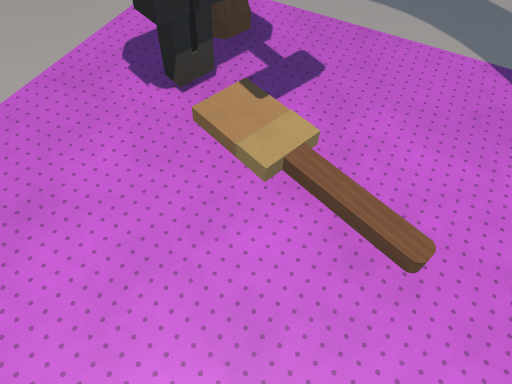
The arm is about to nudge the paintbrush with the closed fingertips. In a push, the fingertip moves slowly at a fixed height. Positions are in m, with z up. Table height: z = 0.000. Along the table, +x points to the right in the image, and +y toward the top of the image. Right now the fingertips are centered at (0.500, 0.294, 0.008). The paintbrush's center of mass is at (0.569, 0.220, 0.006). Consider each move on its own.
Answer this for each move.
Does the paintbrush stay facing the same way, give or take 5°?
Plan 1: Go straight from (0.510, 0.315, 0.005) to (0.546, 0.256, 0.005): Yes.
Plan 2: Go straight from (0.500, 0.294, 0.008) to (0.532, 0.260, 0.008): Yes.
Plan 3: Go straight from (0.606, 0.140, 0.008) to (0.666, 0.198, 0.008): No.
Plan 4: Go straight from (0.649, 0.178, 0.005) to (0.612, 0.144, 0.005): No.
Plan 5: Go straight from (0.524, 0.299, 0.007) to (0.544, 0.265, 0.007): Yes.
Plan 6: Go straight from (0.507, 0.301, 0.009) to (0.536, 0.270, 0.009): Yes.
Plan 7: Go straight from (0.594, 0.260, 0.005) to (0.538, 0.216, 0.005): No.
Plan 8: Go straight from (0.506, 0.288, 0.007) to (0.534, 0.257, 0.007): Yes.
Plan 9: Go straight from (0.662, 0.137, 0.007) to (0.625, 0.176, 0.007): Yes.
